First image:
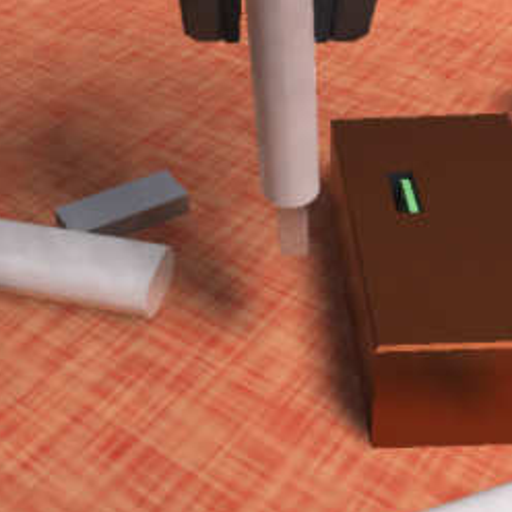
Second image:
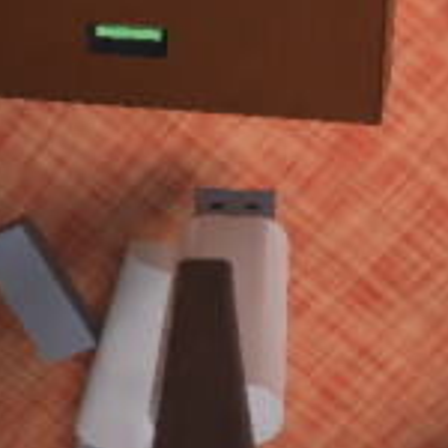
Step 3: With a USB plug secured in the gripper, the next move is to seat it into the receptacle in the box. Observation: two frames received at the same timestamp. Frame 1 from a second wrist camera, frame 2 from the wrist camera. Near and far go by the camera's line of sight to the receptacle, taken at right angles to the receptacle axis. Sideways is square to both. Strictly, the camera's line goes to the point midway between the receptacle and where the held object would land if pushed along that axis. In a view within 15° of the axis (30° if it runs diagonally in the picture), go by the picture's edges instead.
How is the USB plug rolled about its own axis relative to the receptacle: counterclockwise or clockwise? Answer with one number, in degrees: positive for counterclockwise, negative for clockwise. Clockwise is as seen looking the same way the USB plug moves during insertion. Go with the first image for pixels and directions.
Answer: 0
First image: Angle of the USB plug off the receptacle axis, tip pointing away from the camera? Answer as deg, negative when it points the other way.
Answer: 8
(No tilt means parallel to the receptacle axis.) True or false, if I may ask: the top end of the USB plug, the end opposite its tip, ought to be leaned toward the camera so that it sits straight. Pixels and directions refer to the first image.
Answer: False
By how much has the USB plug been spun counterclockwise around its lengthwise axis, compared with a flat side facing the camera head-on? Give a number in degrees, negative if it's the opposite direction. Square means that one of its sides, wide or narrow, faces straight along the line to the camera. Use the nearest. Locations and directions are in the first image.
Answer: 2
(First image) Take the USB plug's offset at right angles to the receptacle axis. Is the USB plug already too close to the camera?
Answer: Yes
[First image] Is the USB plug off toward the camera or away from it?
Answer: toward
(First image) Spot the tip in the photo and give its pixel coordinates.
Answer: [292, 228]
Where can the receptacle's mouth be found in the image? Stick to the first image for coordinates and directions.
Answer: [404, 191]
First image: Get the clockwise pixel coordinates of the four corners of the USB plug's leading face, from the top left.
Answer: [275, 203], [302, 201], [309, 255], [280, 257]
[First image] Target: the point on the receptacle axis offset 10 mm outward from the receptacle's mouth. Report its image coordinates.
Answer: [407, 145]
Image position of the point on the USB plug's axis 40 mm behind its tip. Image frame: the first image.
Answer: [279, 25]
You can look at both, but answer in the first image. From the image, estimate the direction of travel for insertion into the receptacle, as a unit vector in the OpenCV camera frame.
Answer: [0.05, 0.88, 0.48]
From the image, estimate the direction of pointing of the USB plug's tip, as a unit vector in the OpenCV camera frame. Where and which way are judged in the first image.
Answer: [0.09, 0.81, 0.59]
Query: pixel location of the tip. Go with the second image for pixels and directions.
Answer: [236, 201]
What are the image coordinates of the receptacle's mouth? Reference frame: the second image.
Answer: [126, 40]
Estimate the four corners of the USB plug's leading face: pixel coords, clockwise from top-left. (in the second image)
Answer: [196, 187], [277, 189], [276, 215], [196, 214]
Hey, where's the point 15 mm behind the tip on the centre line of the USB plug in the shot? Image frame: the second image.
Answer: [231, 252]
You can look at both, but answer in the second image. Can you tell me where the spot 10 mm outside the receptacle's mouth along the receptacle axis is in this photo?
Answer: [109, 63]
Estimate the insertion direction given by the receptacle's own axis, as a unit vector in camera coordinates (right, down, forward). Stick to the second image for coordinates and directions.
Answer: [0.17, -0.43, 0.89]
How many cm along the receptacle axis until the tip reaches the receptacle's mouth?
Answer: 0.7 cm
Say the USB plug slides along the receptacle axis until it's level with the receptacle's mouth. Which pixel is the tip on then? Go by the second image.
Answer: [244, 183]
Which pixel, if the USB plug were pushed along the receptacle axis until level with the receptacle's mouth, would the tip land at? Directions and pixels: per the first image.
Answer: [292, 260]
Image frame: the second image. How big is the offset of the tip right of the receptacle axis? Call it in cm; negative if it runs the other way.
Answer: 2.6
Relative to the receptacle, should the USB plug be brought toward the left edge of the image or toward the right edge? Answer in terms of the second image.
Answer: It should be brought toward the left edge.
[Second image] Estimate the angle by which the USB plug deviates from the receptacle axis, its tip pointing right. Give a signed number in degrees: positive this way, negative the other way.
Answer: -8
